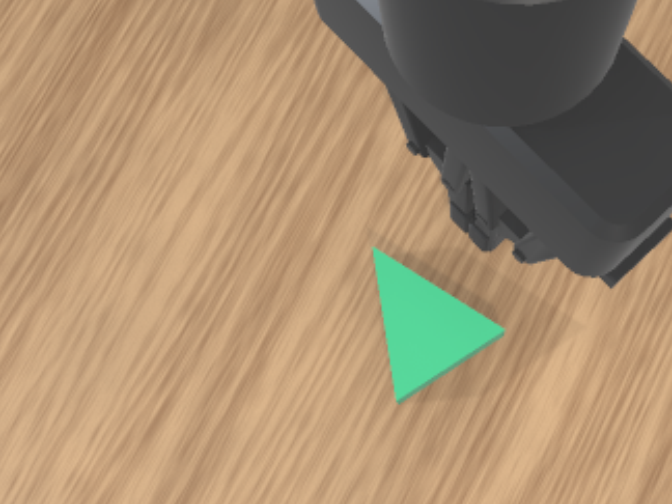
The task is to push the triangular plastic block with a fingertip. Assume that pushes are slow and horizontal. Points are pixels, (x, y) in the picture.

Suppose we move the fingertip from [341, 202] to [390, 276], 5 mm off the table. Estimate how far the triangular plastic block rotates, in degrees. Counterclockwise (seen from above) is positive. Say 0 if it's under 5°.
0

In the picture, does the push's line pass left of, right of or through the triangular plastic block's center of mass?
Through it

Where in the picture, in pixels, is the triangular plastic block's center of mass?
[425, 328]

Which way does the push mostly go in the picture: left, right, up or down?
down
